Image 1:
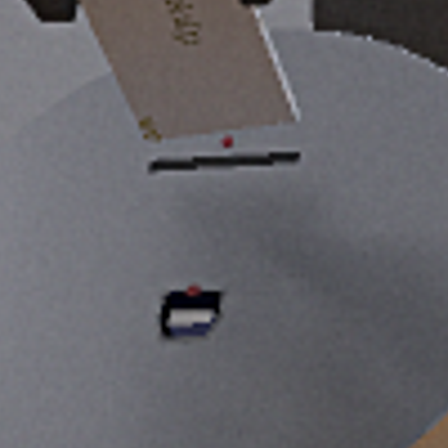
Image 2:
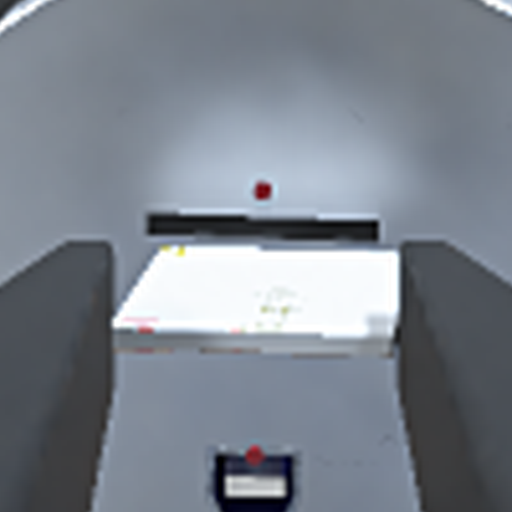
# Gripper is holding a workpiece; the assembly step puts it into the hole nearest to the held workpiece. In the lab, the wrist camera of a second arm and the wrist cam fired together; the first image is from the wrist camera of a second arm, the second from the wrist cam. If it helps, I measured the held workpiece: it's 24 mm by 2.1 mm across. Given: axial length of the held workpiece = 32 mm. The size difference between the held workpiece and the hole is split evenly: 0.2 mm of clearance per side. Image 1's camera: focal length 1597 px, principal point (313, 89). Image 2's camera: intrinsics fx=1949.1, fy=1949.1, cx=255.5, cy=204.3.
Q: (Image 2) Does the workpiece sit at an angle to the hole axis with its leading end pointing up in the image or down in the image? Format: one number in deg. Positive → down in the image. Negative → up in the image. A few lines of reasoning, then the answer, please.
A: Leading end at (282, 259)
30 mm back along its center line: (253, 335)
If it were straight, that would be at (275, 353)
The difference has a component of 17.4 px up in the image
At about 11.22 px/mm, that's 17.4 / 11.22 = 1.6 mm
Its tail end leans asin(1.6 / 30) = 3° that way, so its leading end points down in the image
=> 3
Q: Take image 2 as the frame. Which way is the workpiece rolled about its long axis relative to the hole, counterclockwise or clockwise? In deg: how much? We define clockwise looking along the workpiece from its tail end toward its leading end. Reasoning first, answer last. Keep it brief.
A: Across its leading end, its midline runs from (163, 257) to (402, 262)
Matched to the hole, that would run from (163, 253) to (402, 266)
So it's rolled about 2° counterclockwise
=> 2° counterclockwise
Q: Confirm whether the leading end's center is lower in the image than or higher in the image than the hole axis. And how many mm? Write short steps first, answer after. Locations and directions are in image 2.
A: Leading end at (282, 259), hole at (261, 228)
Gap along the axis ≈ 8.5 mm
Pushed straight in, it lands at (283, 238)
Its miss has a component of 10.1 px down in the image
Scale that way ≈ 9.28 px/mm
Offset = 10.1 / 9.28 = 1.1 mm
=> 1.1 mm lower
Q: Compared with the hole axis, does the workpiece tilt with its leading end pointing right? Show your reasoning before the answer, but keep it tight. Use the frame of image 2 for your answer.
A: Leading end at (282, 259)
30 mm back along its center line: (253, 335)
If it were straight, that would be at (275, 353)
The difference has a component of 21.8 px left
At about 11.75 px/mm, that's 21.8 / 11.75 = 1.9 mm
Its tail end leans asin(1.9 / 30) = 4° that way, so its leading end points right
=> yes
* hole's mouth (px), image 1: (223, 161)
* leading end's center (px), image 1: (222, 128)
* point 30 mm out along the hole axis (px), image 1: (168, 19)
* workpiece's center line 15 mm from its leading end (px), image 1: (189, 53)
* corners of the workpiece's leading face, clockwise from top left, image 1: (149, 133), (299, 113), (297, 122), (146, 142)
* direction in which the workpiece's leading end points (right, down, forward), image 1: [0.28, 0.73, 0.63]
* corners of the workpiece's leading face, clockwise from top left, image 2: (163, 246), (402, 252), (402, 273), (163, 267)
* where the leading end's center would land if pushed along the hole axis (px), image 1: (236, 165)
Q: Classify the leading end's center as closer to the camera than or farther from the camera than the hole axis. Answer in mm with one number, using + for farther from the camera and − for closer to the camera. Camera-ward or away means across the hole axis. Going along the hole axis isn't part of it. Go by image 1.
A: -1.9
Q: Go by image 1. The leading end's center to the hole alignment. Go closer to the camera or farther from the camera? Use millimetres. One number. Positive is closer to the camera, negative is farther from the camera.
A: -1.9
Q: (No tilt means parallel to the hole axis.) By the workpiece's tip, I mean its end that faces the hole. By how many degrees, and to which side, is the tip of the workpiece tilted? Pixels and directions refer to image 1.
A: 2° to the right
